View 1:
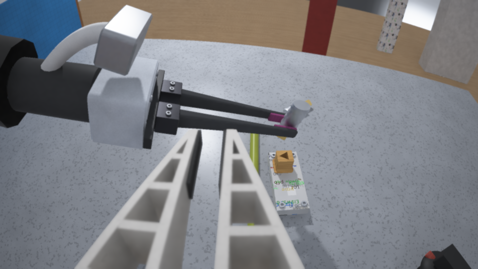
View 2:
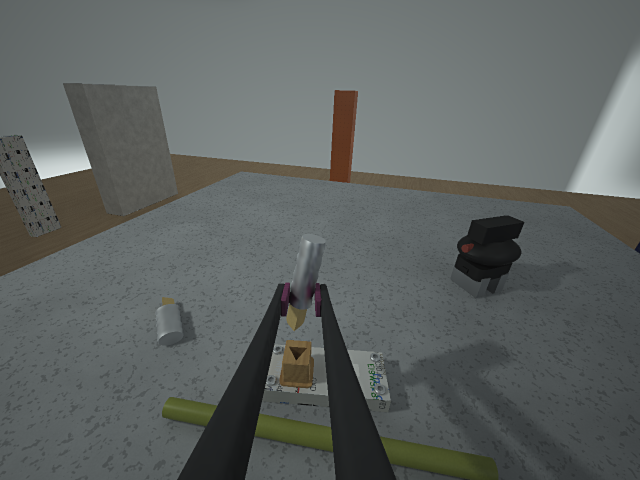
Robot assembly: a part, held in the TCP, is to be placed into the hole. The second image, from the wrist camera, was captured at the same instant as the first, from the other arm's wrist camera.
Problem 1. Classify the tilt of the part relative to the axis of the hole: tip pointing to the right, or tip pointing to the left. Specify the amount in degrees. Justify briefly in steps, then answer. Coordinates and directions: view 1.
Tip at (280, 136)
30 mm back along its center line: (293, 117)
If it were straight, that would be at (285, 112)
The difference has a component of 9.3 px to the right
At about 1.14 px/mm, that's 9.3 / 1.14 = 8.2 mm
Its rear end leans asin(8.2 / 30) = 16° that way, so its tip points to the left
So: 16° left
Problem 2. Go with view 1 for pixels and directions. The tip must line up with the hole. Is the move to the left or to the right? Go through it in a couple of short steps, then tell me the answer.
Tip at (280, 136), hole at (285, 155)
Gap along the axis ≈ 28.0 mm
Pushed straight in, it lands at (276, 155)
Its miss has a component of 8.1 px to the left
Scale that way ≈ 0.96 px/mm
Offset = 8.1 / 0.96 = 8.4 mm
So: right
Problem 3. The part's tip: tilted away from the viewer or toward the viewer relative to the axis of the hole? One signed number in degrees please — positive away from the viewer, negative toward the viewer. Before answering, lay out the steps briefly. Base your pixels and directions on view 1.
Tip at (280, 136)
30 mm back along its center line: (293, 117)
If it were straight, that would be at (285, 112)
The difference has a component of 2.0 px toward the viewer
At about 0.73 px/mm, that's 2.0 / 0.73 = 2.7 mm
Its rear end leans asin(2.7 / 30) = 5° that way, so its tip points away from the viewer
So: 5
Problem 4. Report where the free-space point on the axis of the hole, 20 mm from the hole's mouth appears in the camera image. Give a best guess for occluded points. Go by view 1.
(288, 142)
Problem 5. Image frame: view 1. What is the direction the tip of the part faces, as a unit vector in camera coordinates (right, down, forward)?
[-0.26, 0.57, 0.78]
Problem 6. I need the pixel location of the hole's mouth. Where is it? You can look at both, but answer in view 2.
(297, 351)
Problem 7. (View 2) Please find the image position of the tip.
(294, 326)
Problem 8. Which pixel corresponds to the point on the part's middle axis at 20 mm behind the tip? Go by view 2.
(302, 291)
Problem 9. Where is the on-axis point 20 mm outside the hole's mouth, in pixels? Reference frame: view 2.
(297, 326)
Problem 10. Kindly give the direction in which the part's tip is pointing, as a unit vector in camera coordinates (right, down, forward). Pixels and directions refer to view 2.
[-0.21, 0.94, 0.25]
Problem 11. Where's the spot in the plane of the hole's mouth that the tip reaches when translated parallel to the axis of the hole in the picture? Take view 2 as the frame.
(294, 364)
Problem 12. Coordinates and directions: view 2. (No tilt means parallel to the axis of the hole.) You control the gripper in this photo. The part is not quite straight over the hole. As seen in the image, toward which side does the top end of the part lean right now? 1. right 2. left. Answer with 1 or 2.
1
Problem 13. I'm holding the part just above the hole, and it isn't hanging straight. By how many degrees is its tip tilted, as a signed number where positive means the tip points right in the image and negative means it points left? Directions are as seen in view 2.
-11°
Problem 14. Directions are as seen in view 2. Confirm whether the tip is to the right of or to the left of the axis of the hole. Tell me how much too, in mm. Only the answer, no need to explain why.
1.7 mm left
